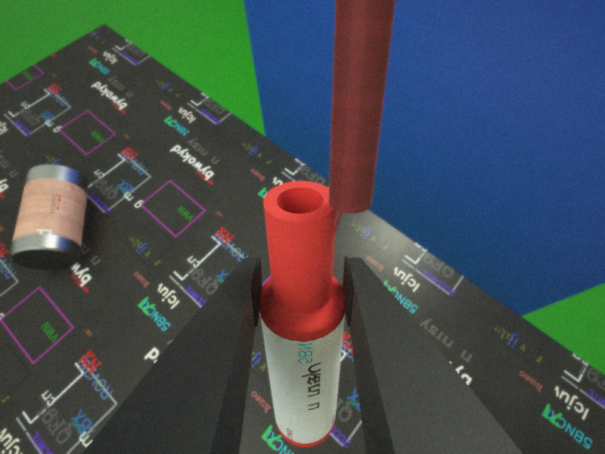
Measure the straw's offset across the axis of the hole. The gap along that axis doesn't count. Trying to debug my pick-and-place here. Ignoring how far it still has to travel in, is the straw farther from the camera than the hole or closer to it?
Closer

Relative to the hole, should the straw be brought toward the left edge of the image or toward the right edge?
It should be brought toward the left edge.

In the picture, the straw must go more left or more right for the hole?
More left

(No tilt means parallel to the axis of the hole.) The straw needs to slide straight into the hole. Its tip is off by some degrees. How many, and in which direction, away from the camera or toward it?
3 degrees, toward the camera.

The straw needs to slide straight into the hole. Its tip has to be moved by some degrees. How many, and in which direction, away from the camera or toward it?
3 degrees, away from the camera.

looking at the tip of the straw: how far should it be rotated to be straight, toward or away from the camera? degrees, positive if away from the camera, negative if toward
+3°
